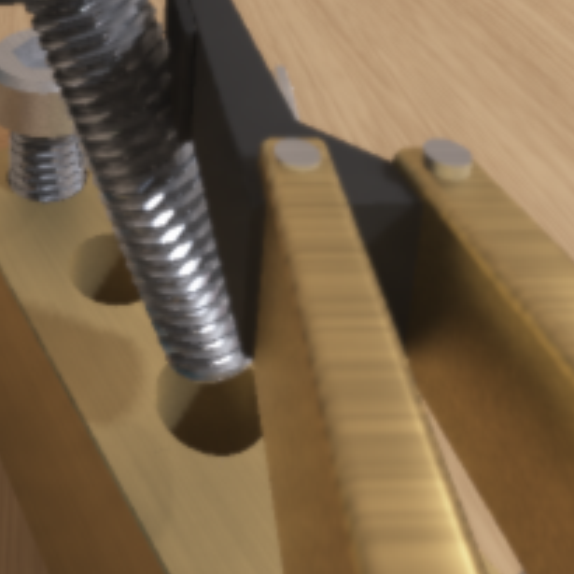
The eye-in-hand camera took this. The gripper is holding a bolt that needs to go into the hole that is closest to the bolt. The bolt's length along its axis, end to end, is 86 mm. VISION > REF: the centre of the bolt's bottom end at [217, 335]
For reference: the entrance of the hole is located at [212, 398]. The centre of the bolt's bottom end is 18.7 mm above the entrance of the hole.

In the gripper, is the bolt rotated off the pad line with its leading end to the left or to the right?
right
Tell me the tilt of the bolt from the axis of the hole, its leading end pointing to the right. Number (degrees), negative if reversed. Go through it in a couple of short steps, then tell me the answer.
Leading end at [217, 335]
50 mm back along its center line: [119, 82]
If it were straight, that would be at [233, 76]
The difference has a component of 114.4 px to the left
At about 6.26 px/mm, that's 114.4 / 6.26 = 18.3 mm
Its rear end leans asin(18.3 / 50) = 21° that way, so its leading end points to the right
Answer: +21
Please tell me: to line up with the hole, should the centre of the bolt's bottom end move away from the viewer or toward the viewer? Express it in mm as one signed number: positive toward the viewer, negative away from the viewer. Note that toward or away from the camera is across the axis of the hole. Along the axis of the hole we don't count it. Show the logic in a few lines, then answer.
Leading end at [217, 335], hole at [212, 398]
Gap along the axis ≈ 18.7 mm
Pushed straight in, it lands at [212, 420]
Its miss has a component of 21.8 px toward the viewer
Scale that way ≈ 5.09 px/mm
Offset = 21.8 / 5.09 = 4.3 mm
Answer: -4.3
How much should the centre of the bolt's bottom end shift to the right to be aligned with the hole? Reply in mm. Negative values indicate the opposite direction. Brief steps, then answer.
Leading end at [217, 335], hole at [212, 398]
Gap along the axis ≈ 18.7 mm
Pushed straight in, it lands at [212, 420]
Its miss has a component of 1.6 px to the right
Scale that way ≈ 5.65 px/mm
Offset = 1.6 / 5.65 = 0.3 mm
Answer: -0.3
